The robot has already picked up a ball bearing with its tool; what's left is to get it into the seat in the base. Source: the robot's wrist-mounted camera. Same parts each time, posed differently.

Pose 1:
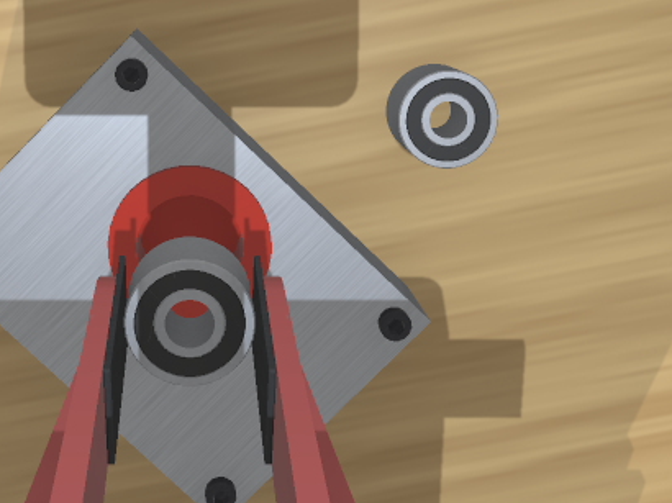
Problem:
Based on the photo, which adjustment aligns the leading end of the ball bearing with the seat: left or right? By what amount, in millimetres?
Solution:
0.0 mm
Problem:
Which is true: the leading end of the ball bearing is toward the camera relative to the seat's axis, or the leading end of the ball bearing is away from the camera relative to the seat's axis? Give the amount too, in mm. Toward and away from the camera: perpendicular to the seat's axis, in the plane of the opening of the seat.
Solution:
0.0 mm
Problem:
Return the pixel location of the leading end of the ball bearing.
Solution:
(189, 295)
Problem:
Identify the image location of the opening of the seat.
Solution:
(189, 247)

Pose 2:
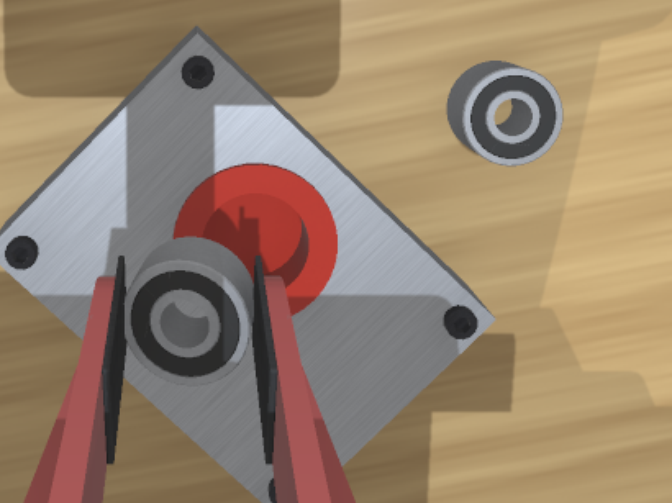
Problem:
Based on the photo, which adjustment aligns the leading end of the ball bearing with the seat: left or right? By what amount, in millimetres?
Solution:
12.4 mm right
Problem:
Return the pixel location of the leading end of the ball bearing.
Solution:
(194, 295)
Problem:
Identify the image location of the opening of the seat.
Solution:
(255, 245)

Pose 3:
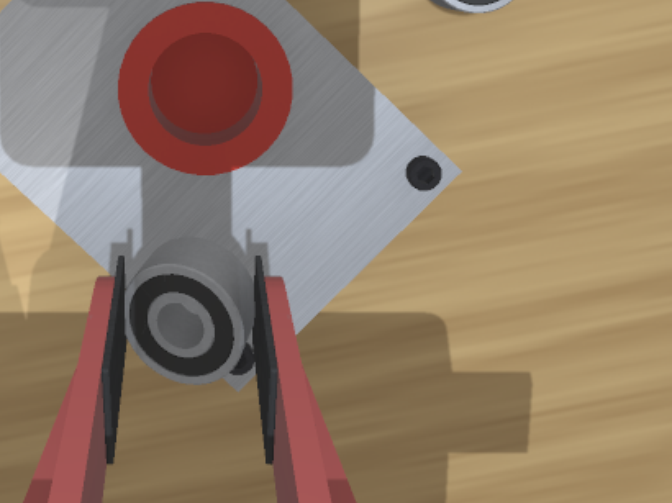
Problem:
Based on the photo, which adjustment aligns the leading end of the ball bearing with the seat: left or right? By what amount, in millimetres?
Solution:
3.3 mm right
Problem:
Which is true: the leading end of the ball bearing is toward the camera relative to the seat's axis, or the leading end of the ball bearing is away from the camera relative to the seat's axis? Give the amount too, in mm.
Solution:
33.3 mm away
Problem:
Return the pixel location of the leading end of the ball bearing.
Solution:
(198, 294)
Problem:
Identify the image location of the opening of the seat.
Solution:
(205, 89)

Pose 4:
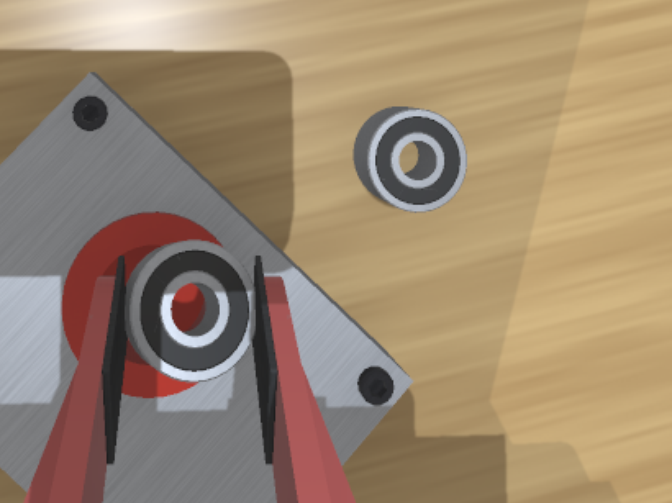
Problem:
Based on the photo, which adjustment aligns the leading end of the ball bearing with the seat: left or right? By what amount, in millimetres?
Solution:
5.4 mm left
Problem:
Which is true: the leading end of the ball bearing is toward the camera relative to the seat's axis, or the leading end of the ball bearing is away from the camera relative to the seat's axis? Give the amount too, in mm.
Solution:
2.0 mm toward
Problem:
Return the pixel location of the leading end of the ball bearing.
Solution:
(183, 306)
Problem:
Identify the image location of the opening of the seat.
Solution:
(152, 304)

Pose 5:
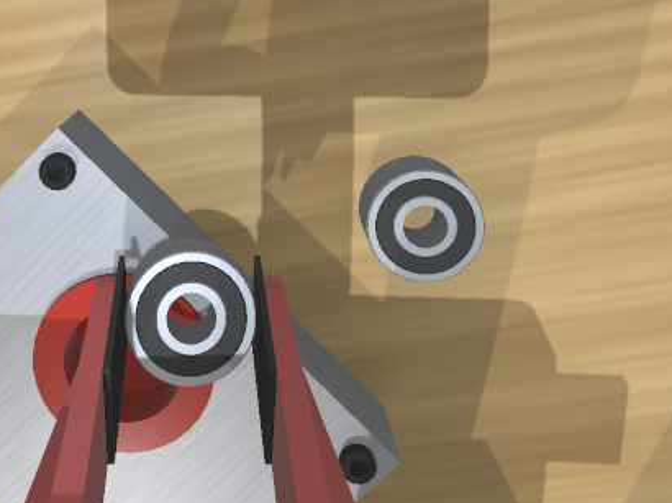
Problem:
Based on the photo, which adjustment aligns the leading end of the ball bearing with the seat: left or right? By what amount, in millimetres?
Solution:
8.3 mm left
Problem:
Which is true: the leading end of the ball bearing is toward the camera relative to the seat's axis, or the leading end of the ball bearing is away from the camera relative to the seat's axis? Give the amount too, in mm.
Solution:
17.0 mm toward
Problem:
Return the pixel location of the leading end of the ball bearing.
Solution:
(187, 300)
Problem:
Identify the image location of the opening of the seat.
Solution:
(122, 365)

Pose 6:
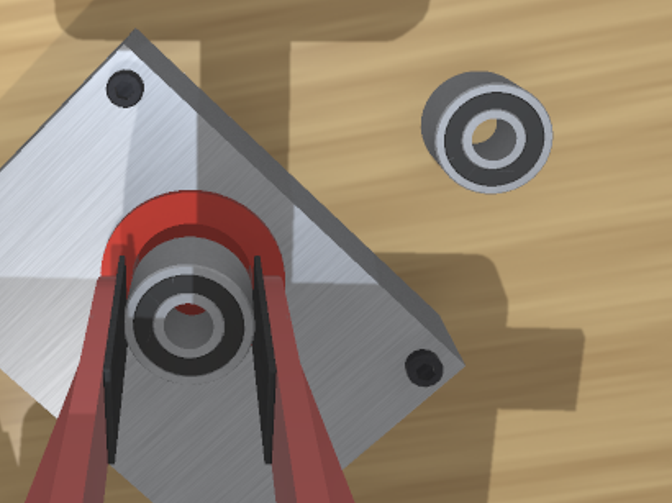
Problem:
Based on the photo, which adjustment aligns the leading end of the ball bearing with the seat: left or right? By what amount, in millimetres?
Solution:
0.0 mm
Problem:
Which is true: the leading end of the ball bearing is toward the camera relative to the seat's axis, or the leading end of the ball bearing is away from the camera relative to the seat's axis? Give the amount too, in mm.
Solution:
0.1 mm toward
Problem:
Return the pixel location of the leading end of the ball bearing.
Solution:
(191, 293)
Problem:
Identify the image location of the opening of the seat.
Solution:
(192, 280)

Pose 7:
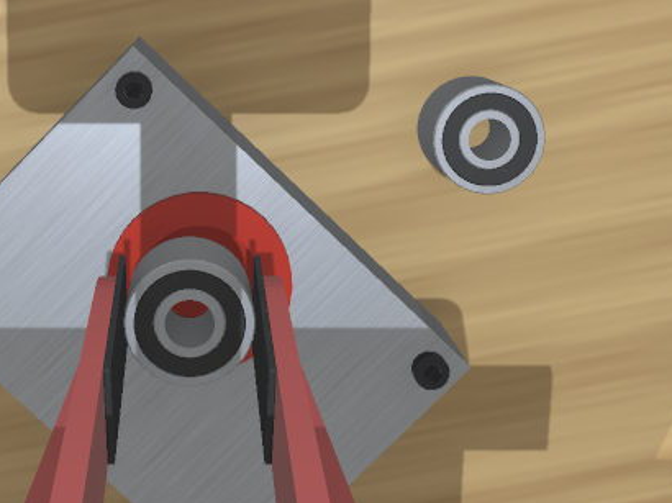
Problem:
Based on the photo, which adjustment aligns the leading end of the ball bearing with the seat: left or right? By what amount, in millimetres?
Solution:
1.8 mm right
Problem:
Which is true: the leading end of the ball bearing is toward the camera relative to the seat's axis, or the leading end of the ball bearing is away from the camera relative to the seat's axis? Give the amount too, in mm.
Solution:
0.1 mm toward
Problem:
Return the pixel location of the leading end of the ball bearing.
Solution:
(189, 295)
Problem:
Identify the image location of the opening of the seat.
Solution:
(199, 284)

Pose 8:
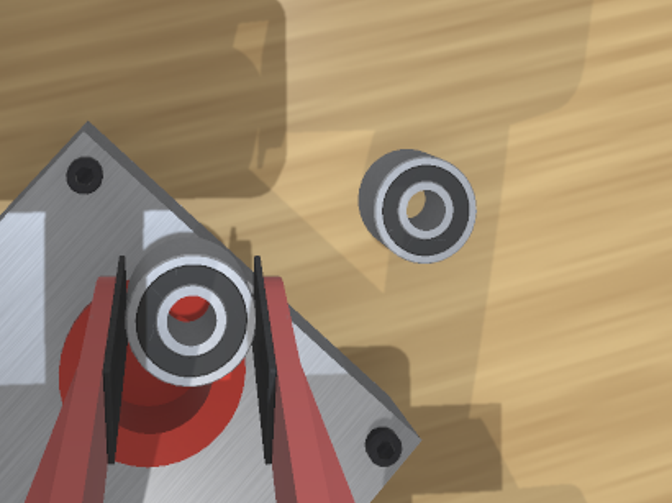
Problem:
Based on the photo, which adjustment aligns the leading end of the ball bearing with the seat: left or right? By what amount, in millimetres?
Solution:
8.0 mm left
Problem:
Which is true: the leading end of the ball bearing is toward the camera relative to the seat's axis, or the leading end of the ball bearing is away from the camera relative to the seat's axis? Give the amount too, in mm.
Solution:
13.5 mm toward
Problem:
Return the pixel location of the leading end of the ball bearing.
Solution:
(187, 298)
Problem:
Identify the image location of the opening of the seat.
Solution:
(153, 372)
